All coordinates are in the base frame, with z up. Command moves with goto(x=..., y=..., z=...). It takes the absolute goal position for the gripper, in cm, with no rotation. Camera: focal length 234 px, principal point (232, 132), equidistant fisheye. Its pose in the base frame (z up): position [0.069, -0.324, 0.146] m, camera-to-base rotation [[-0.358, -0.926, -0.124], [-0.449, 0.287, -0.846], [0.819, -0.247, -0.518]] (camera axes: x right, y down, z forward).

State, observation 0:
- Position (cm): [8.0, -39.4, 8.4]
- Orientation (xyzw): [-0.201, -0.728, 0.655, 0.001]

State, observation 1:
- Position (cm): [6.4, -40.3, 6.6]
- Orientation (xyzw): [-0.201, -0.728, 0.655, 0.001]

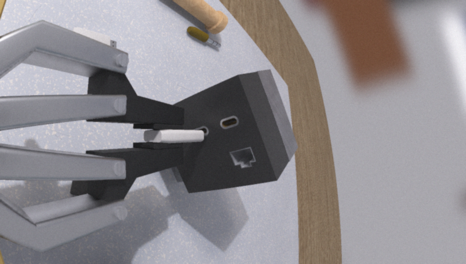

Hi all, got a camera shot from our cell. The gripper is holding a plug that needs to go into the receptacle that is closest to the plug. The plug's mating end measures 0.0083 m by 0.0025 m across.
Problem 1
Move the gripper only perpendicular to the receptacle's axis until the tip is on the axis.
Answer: goto(x=6.6, y=-40.3, z=6.6)

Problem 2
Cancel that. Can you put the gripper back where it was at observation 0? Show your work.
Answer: Now at [6.4, -40.3, 6.6]
Move by [1.6, 0.9, 1.8]
x: 6.4 + 1.6 = 8.0
y: -40.3 + 0.9 = -39.4
z: 6.6 + 1.8 = 8.4
=> goto(x=8.0, y=-39.4, z=8.4)

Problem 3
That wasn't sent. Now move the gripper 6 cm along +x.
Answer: goto(x=12.4, y=-40.3, z=6.6)
